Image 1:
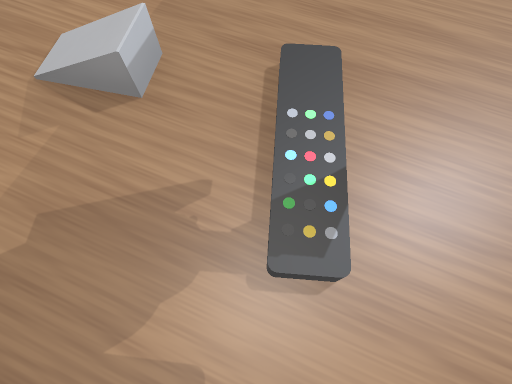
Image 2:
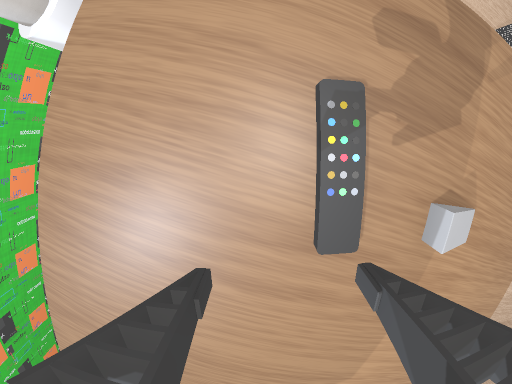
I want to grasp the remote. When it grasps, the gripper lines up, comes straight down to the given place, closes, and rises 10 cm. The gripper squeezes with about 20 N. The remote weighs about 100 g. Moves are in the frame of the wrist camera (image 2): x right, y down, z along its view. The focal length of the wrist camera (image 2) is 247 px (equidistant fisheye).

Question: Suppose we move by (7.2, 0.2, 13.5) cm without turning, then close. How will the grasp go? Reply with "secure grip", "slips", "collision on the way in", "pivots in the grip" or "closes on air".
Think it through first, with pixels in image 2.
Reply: Open fingertips: (308, 232) and (368, 229)
Their height above the table: 1.0 cm
Way in: clear.
The fingers overlap it by 0.8 cm from their tips.
Width at the pads: 4.3 cm
Once gripped, the pads press on it head-on.
Weight: about 100 g
Center of mass: (340, 169), 6.2 cm horizontally from the middle of where it's gripped
The pads can hold that.
Answer: secure grip
